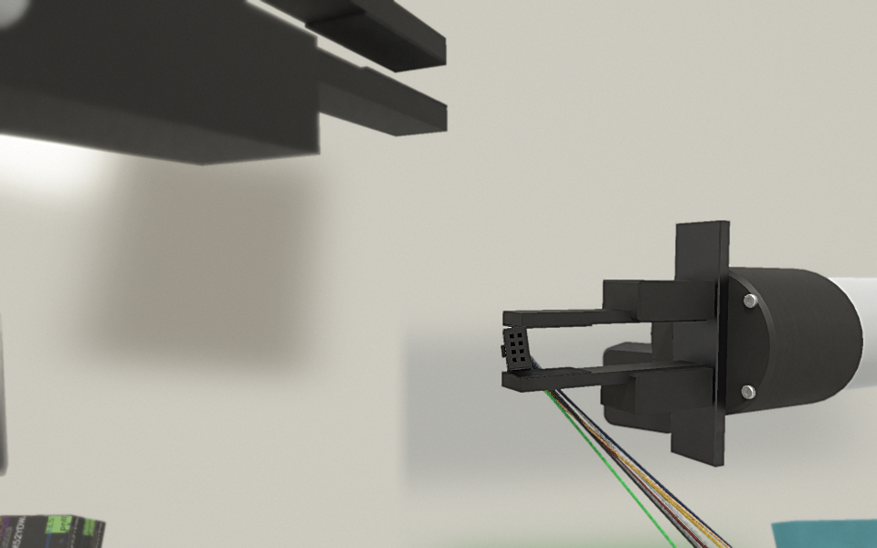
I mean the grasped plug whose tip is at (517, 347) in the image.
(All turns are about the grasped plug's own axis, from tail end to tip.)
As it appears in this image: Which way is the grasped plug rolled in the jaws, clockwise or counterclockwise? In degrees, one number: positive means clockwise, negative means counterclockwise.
-8
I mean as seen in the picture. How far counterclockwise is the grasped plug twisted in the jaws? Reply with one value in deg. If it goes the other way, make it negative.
8
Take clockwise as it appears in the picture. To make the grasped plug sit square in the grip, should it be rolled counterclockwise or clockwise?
Clockwise
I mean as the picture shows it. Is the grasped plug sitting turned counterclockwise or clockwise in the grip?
Counterclockwise
